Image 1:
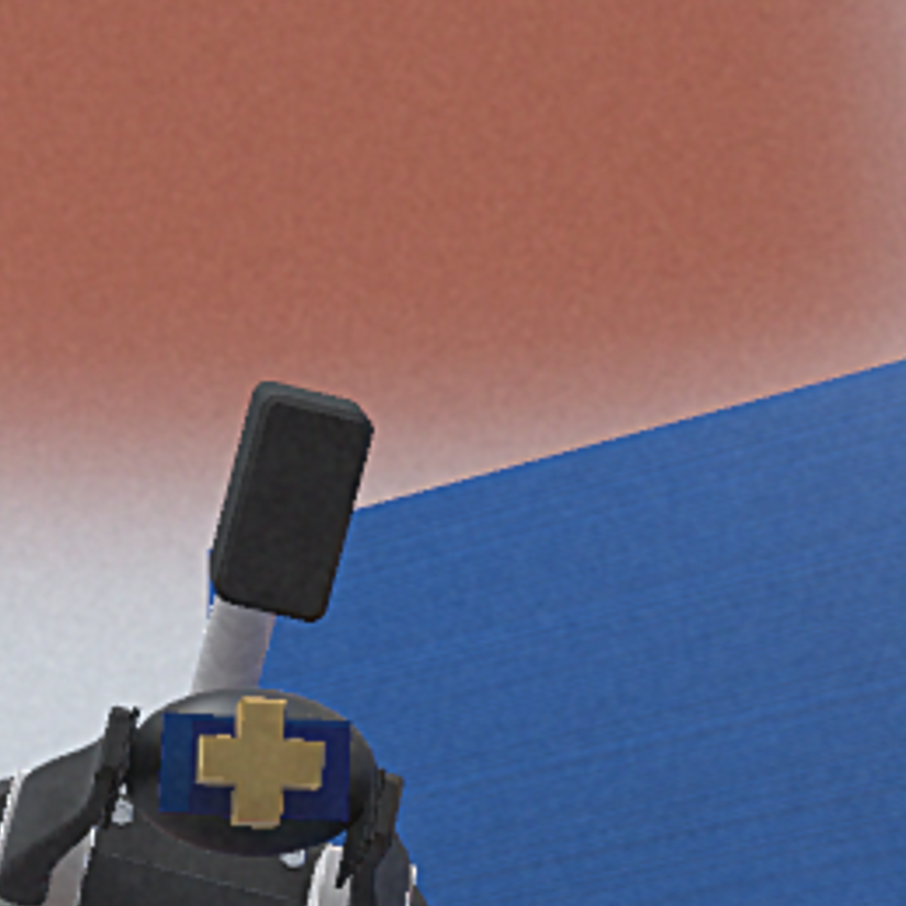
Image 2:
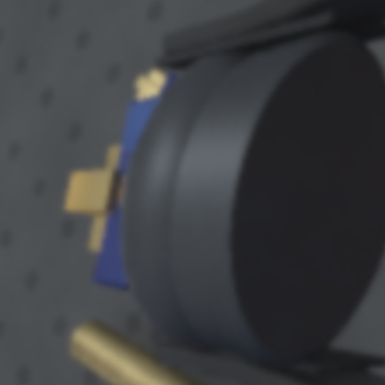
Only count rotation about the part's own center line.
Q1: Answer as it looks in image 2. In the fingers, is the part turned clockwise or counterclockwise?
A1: clockwise
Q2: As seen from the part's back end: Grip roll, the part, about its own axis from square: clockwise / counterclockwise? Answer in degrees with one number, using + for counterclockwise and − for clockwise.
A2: -11.0
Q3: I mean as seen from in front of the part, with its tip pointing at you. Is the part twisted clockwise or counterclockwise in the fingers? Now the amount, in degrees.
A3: counterclockwise, 11.0 degrees
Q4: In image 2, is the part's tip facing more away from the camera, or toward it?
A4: away
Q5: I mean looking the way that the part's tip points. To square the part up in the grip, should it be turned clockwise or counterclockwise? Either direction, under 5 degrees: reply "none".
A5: counterclockwise
